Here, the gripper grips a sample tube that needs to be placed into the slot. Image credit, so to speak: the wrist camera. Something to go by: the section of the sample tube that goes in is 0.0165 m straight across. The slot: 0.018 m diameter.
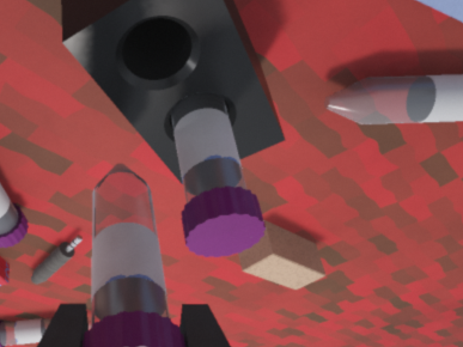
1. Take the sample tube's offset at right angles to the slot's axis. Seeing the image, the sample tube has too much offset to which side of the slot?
The left
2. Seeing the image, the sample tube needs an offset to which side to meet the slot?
The right
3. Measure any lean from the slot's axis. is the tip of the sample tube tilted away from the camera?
yes
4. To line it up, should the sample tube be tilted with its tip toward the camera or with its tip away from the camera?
Tilt it 17.6° with its tip toward the camera.
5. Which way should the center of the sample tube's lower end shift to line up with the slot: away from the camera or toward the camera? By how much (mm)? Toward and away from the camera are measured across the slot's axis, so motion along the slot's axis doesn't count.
toward, 30 mm
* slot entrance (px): (157, 56)
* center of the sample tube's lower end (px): (120, 169)
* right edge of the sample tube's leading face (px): (126, 168)
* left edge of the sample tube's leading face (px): (113, 170)
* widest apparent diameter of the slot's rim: 71 px
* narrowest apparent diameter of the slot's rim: 60 px
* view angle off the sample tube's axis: 31.8 degrees
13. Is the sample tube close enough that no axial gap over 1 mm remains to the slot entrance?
no
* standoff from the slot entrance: 10 mm
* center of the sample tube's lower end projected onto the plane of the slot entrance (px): (117, 145)
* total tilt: 17.6 degrees
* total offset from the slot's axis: 33 mm
